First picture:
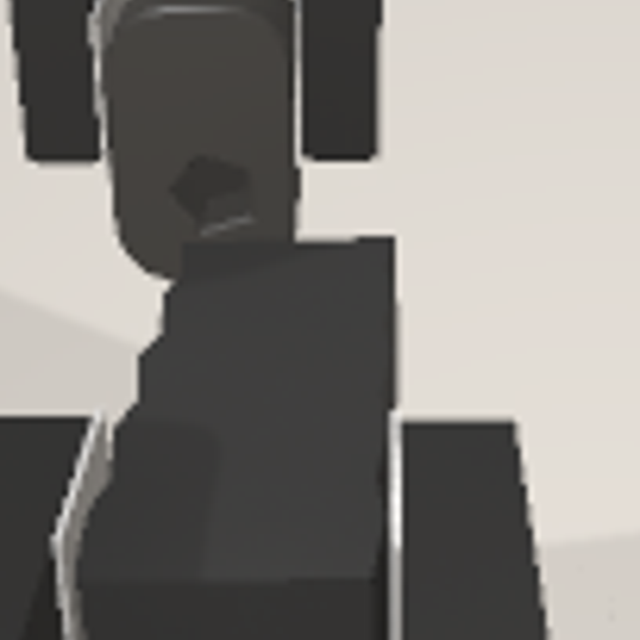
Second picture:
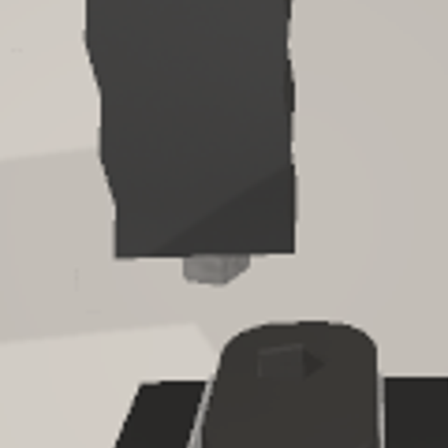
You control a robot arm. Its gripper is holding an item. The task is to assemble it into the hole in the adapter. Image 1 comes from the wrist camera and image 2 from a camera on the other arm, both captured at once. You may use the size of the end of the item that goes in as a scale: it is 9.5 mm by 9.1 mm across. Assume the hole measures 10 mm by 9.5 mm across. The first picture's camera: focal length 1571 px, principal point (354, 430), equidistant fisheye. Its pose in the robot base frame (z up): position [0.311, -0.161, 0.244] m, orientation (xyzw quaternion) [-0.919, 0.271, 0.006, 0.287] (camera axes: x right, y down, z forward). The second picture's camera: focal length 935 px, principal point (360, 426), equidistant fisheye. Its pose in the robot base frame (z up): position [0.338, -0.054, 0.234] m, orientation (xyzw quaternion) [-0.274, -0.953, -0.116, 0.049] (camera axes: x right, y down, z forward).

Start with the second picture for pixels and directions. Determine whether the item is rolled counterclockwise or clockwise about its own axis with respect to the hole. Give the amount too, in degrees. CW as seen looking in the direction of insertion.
Counterclockwise, 2 degrees

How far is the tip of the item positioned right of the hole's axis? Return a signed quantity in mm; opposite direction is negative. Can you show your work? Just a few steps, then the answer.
Tip at (215, 269), hole at (288, 361)
Gap along the axis ≈ 11.1 mm
Pushed straight in, it lands at (221, 338)
Its miss has a component of 64.4 px left
Scale that way ≈ 6.97 px/mm
Offset = 64.4 / 6.97 = 9.2 mm
=> -9.2

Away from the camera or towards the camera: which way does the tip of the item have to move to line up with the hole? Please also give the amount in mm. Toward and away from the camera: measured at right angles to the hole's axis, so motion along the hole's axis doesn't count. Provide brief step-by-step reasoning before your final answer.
The second picture: tip at (215, 269), hole at (288, 361)
The first picture: tip at (297, 294), hole at (213, 195)
Let g be the gap along the axis, d the offset away from the second picture's camera, and s the offset to the right in the second picture
s ≈ -9.2 mm
In the second picture it looks 13.8 mm out along the axis: 0.87 g + 0.49 d + 0.02 s = 13.8
In the first picture it looks 9.9 mm out along the axis: 0.47 g + 0.83 d + 0.29 s = 9.9
Solving: g = 11.1 mm, d = 8.9 mm
=> Towards, 8.9 mm

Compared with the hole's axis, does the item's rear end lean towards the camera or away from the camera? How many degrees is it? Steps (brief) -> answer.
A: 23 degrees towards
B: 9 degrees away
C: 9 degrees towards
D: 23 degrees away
If it were straight, the item would be seen about 67° from end-on
It's seen about 58° from end-on
Its rear end leans 67 - 58 = 9° towards the camera, so its tip points away from the camera
=> C

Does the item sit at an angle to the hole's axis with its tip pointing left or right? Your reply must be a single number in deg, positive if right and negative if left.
-1
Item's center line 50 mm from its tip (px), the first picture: (259, 513)
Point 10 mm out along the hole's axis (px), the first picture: (206, 234)
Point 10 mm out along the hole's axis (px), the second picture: (284, 297)
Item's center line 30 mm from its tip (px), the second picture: (199, 69)
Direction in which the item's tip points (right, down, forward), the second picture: [-0.01, 0.75, 0.66]
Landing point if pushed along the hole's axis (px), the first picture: (300, 247)

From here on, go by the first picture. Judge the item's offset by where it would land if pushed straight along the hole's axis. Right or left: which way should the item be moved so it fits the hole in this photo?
left

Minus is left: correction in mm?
-11.3 mm
